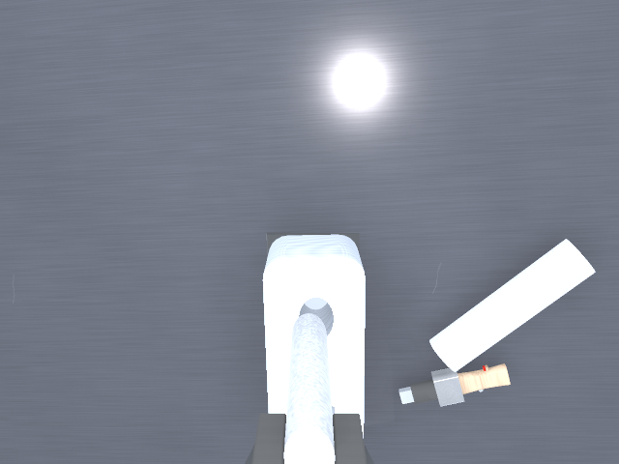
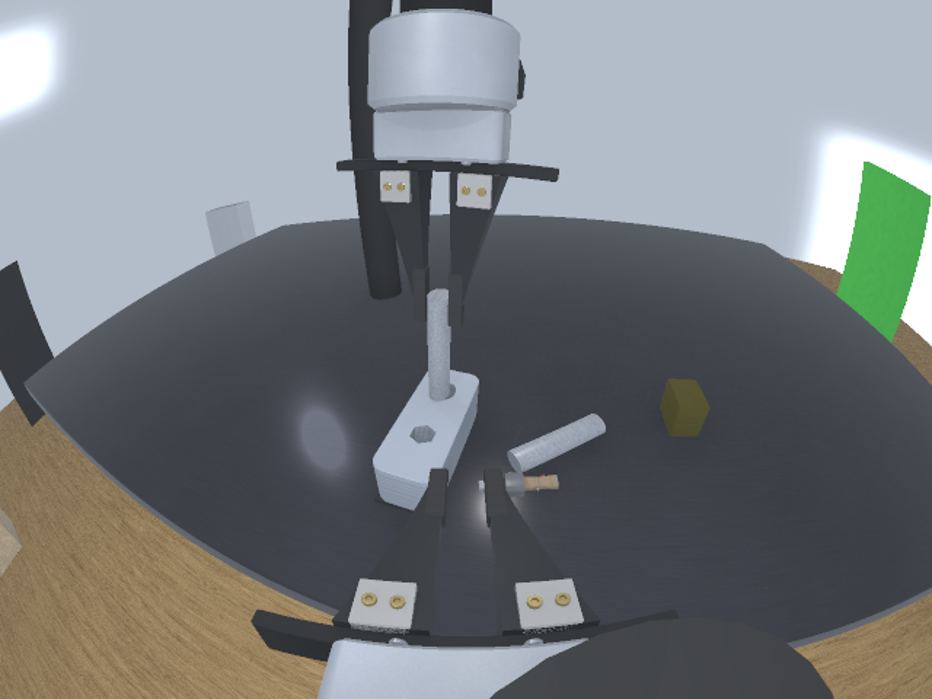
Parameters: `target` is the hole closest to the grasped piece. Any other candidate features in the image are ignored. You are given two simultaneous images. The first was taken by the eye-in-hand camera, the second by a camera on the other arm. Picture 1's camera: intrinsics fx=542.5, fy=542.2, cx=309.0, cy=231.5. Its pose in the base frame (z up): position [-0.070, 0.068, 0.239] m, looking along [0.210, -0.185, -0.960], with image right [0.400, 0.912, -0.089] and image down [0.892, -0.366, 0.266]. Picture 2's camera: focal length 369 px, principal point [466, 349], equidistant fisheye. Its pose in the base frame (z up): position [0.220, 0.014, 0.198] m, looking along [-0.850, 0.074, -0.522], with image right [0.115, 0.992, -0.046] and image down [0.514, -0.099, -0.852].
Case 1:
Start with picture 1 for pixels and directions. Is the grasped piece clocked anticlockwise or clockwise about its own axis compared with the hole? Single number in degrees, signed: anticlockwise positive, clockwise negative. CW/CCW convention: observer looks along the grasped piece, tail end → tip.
3

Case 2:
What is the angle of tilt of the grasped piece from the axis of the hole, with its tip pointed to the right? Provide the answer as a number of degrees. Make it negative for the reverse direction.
0

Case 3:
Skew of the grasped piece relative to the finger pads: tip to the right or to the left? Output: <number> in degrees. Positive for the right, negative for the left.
0

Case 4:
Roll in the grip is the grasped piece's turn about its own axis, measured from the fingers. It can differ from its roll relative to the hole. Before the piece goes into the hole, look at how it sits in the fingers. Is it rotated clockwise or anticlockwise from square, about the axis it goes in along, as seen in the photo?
It's rotated anticlockwise from square.

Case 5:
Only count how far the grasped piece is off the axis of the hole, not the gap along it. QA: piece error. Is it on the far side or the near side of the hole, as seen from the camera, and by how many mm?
Far side, 5.8 mm
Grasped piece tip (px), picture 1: [309, 334]
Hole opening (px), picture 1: [316, 319]
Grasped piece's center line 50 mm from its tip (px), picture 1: [309, 405]
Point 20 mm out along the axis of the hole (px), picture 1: [316, 341]
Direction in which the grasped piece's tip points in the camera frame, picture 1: [0.00, -0.27, 0.96]
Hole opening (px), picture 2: [445, 391]
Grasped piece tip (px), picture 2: [439, 392]
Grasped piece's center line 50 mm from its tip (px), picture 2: [439, 331]
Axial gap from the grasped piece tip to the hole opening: 2.2 mm
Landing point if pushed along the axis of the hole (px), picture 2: [439, 395]
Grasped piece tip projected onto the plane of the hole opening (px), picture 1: [309, 332]

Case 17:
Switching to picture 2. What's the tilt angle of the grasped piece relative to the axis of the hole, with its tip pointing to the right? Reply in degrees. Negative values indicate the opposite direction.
0

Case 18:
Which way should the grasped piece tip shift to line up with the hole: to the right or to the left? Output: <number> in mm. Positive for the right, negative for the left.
4.6
